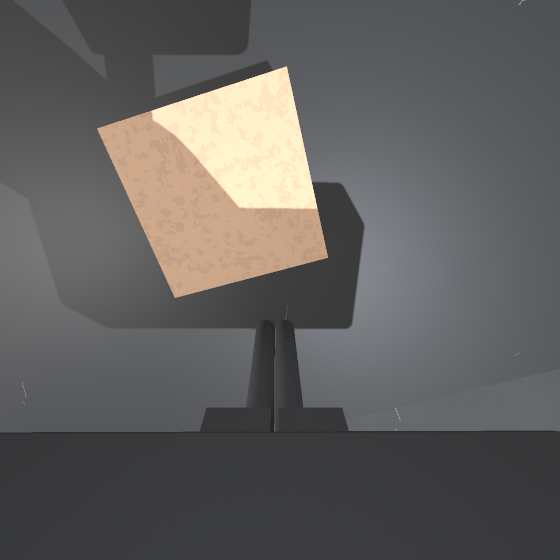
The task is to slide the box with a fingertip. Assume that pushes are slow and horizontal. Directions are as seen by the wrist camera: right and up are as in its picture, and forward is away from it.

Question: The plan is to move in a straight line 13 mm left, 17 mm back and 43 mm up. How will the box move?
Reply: It slides along with almost no turn.

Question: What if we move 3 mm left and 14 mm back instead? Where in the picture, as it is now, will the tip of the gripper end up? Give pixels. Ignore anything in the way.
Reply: [268, 334]
